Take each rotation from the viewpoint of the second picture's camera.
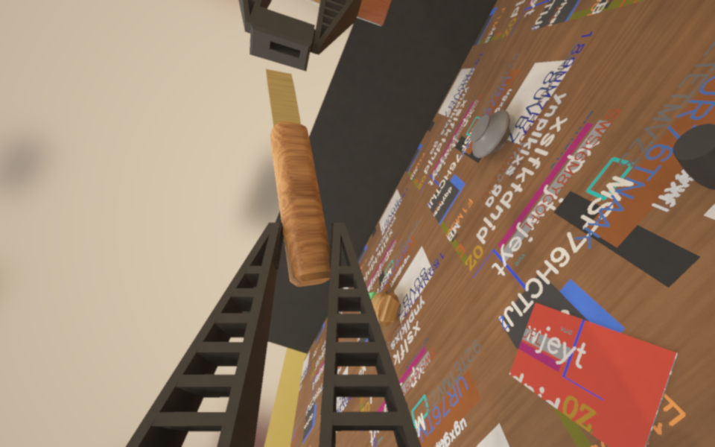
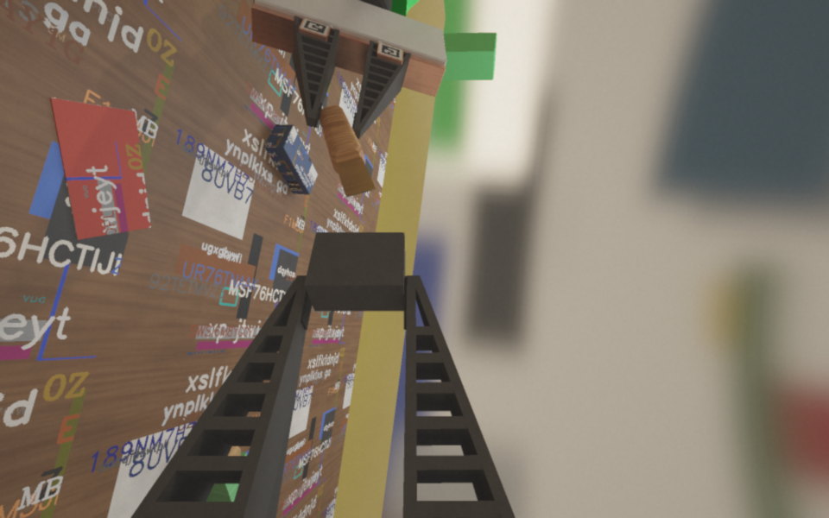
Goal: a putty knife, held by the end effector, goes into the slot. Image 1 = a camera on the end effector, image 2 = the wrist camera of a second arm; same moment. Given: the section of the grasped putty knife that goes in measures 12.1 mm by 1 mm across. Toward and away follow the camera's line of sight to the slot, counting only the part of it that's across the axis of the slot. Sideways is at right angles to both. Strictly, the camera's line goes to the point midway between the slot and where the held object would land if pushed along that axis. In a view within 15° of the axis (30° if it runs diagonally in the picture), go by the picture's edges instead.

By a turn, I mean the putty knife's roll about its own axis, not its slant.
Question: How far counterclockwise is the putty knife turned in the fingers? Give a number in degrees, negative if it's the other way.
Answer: 25
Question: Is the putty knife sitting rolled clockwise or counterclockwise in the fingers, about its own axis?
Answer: counterclockwise
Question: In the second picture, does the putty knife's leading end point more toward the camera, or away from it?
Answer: toward
